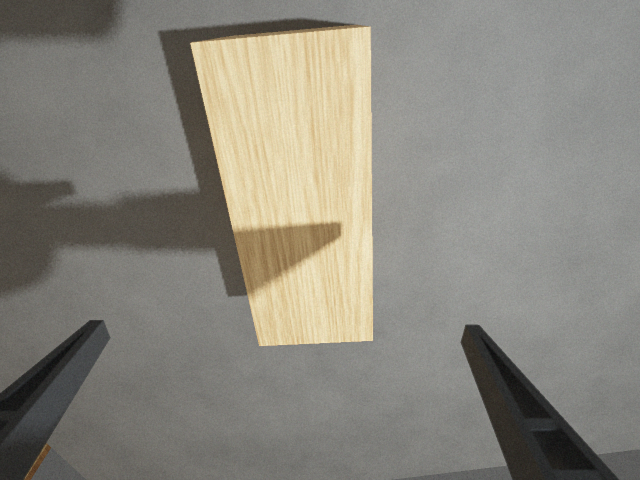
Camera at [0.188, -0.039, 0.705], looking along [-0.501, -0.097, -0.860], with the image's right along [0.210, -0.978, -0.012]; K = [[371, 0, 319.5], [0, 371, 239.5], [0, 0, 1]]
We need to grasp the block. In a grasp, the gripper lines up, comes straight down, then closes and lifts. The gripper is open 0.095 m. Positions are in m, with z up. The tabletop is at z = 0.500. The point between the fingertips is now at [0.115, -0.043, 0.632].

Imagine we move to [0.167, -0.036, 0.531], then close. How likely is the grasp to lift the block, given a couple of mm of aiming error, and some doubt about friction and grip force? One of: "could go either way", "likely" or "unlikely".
likely

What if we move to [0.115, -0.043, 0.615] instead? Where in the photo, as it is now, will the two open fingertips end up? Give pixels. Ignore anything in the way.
[134, 289] and [445, 293]

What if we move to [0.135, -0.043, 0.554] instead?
[196, 164] and [422, 166]
